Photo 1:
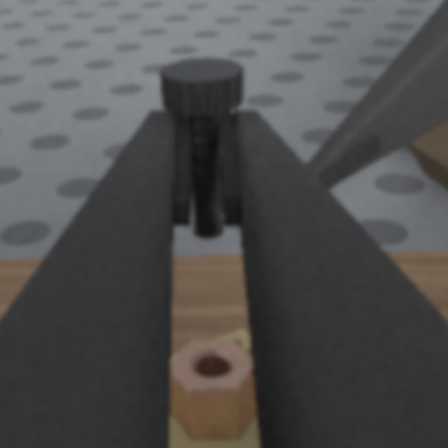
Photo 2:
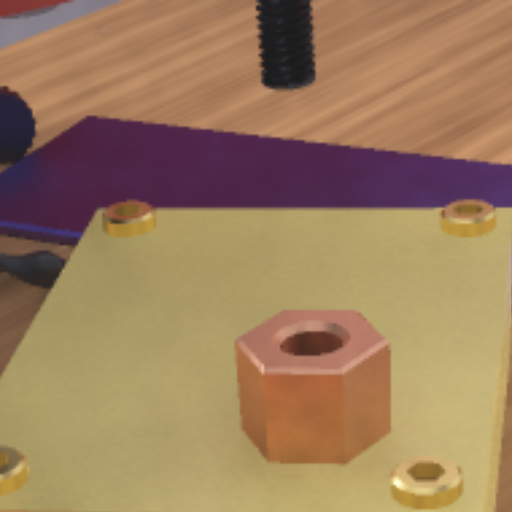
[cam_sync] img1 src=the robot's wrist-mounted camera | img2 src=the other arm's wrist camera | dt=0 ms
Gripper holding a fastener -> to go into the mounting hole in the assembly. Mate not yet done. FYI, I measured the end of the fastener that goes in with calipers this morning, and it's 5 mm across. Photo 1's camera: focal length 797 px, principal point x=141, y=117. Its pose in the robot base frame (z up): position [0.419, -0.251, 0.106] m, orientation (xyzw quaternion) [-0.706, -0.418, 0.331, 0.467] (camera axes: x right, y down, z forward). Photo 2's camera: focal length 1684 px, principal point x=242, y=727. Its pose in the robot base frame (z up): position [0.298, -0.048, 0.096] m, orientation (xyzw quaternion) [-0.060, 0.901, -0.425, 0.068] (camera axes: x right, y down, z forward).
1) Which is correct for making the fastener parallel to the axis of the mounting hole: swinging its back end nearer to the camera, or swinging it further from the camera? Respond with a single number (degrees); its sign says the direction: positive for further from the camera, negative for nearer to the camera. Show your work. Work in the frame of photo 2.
If it were straight, the fastener would be seen about 72° from end-on
It's seen about 71° from end-on
Its back end leans 72 - 71 = 1° nearer to the camera, so its tip points further from the camera
Final answer: +1
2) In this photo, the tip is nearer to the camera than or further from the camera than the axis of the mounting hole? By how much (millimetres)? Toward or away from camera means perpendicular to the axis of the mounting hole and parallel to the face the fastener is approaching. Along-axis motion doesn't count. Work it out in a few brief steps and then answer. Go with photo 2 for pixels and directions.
Photo 2: tip at x=288, y=81, mounting hole at x=311, y=338
Photo 1: tip at x=208, y=232, mounting hole at x=212, y=363
Let g be the gap along the axis, d the offset away from photo 2's camera, and s the offset to the right in photo 2
s ≈ -0.9 mm
In photo 2 it looks 22.3 mm out along the axis: 0.9 g + 0.44 d = 22.3
In photo 1 it looks 0.5 mm across the axis (right is positive): -0.79 d - 0.61 s = 0.5
Solving: g = 24.7 mm, d = 0.1 mm
Final answer: 0.1 mm further
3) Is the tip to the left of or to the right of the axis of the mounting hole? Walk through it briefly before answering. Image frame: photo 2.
Tip at x=288, y=81, mounting hole at x=311, y=338
Gap along the axis ≈ 24.8 mm
Pushed straight in, it lands at x=302, y=338
Its miss has a component of 9.1 px to the left
Scale that way ≈ 10.22 px/mm
Offset = 9.1 / 10.22 = 0.9 mm
Final answer: left
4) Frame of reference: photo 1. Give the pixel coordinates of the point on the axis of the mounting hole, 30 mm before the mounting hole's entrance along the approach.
x=203, y=200
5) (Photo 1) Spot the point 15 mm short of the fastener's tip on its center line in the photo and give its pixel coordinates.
x=204, y=142
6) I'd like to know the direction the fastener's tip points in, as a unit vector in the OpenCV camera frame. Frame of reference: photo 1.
[0.07, 0.94, 0.35]
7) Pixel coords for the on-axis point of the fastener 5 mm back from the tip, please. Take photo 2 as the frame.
x=285, y=23
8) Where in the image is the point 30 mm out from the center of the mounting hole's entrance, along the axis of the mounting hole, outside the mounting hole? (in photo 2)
x=295, y=20
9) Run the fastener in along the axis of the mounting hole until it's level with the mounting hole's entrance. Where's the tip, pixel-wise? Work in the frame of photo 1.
x=215, y=365
